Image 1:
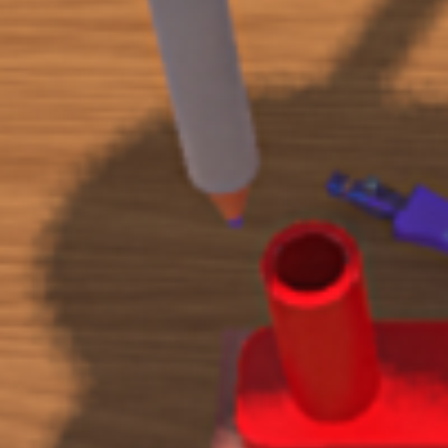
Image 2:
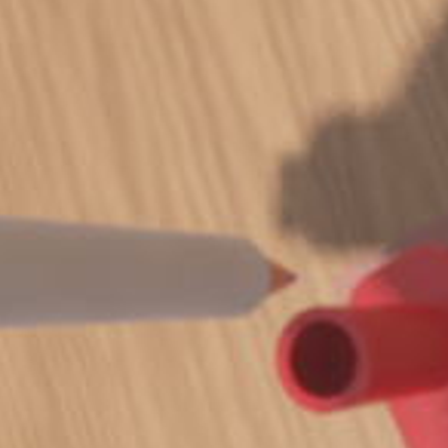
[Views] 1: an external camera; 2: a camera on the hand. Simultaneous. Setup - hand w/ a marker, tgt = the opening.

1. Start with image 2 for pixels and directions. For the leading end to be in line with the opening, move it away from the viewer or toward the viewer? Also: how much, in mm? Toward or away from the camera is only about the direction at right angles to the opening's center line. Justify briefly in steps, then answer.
Image 2: leading end at (294, 278), opening at (321, 359)
Image 1: leading end at (236, 226), opening at (310, 261)
Let g be the gap along the axis, d the offset away from image 2's camera, and s the offset downward in image 2
s ≈ -15.9 mm
In image 2 it looks 3.4 mm out along the axis: 0.47 g + 0.88 d + 0.07 s = 3.4
In image 1 it looks 10.4 mm out along the axis: 0.54 g - 0.68 d - 0.5 s = 10.4
Solving: g = 6.6 mm, d = 1.6 mm
Answer: 1.6 mm toward
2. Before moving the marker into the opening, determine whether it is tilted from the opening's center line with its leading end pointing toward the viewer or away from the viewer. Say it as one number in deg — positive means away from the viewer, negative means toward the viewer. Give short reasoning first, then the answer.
If it were straight, the marker would be seen about 29° from end-on
It's seen about 28° from end-on
Its tail end leans 29 - 28 = 1° toward the viewer, so its leading end points away from the viewer
Answer: 1
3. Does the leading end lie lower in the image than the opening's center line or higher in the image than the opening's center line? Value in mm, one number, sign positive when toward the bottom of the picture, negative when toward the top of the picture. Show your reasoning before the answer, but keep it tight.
Leading end at (294, 278), opening at (321, 359)
Gap along the axis ≈ 6.5 mm
Pushed straight in, it lands at (311, 278)
Its miss has a component of 81.5 px toward the top of the picture
Scale that way ≈ 5.14 px/mm
Offset = 81.5 / 5.14 = 15.9 mm
Answer: -15.9
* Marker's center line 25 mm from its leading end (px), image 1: (221, 156)
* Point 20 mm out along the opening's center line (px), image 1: (300, 209)
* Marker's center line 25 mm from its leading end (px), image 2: (224, 276)
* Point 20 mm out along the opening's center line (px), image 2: (268, 365)
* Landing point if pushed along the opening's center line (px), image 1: (240, 242)
